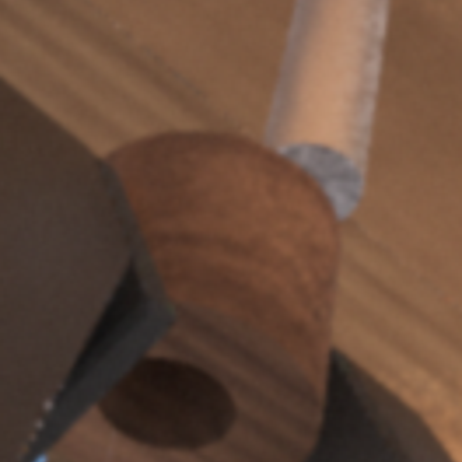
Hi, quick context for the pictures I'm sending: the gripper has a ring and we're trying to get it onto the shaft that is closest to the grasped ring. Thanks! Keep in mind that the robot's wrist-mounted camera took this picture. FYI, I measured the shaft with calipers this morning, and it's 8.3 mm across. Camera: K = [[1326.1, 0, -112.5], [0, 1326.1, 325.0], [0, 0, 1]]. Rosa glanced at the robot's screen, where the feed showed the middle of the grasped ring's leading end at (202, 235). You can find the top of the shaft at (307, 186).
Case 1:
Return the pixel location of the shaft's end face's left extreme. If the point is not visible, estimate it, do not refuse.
(255, 176)
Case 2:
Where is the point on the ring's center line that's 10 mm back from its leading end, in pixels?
(181, 326)
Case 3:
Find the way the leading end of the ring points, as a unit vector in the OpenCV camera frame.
[0.30, -0.71, 0.64]
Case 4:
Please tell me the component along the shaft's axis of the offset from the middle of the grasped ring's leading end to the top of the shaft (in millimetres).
8.1
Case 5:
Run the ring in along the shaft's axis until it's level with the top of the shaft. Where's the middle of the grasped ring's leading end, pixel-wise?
(218, 174)
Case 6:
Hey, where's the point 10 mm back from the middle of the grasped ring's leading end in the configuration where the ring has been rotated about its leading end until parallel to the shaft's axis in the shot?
(179, 319)
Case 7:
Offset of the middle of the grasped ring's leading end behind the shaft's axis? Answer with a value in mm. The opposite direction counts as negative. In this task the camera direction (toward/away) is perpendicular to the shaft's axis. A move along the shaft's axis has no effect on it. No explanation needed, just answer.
0.5
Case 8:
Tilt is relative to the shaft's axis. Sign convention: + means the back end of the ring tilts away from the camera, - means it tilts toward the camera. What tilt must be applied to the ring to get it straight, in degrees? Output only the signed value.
-4
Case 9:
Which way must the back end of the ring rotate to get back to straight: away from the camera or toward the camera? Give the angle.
Toward the camera, 4°
